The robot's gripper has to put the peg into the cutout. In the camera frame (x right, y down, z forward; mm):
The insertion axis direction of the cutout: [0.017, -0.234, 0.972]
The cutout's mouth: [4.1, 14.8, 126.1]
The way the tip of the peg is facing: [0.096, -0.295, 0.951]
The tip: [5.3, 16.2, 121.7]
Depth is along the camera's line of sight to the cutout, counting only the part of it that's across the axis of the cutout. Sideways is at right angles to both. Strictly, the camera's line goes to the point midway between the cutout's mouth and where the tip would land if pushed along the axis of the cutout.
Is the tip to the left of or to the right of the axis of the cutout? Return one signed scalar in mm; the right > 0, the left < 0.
+1.3

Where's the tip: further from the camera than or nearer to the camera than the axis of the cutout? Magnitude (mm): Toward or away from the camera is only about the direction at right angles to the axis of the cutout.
0.4 mm further

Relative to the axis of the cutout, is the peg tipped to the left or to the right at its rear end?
Left

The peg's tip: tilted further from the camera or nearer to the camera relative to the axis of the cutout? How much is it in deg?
3.4° nearer
